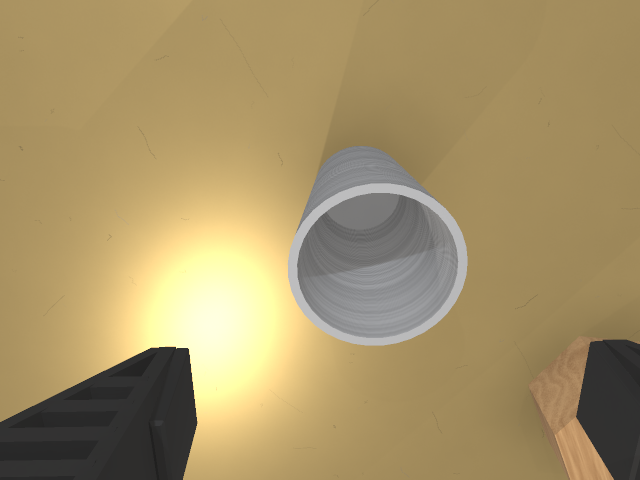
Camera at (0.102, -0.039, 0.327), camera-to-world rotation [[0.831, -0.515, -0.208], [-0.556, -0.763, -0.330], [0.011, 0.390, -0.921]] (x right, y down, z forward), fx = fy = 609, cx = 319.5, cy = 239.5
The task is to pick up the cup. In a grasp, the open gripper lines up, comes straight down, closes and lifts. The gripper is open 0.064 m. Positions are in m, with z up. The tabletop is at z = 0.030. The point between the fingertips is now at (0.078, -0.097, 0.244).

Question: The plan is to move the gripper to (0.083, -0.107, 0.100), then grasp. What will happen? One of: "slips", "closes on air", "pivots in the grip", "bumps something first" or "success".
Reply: slips
